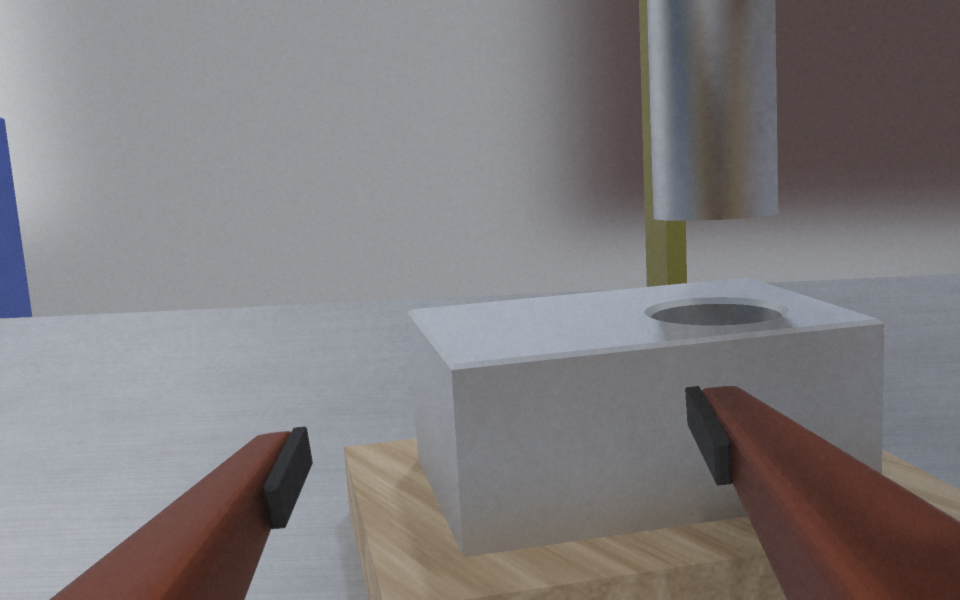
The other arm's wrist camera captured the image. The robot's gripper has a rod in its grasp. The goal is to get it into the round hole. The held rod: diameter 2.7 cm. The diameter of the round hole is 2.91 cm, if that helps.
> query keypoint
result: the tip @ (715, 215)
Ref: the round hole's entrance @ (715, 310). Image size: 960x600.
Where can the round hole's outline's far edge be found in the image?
(715, 298)
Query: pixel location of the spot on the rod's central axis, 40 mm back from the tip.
(710, 31)
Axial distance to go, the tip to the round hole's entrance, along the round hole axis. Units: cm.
2.1 cm
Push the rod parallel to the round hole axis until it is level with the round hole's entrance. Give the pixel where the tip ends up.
(716, 309)
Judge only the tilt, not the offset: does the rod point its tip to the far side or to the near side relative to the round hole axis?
Near side
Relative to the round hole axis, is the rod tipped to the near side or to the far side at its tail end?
Far side
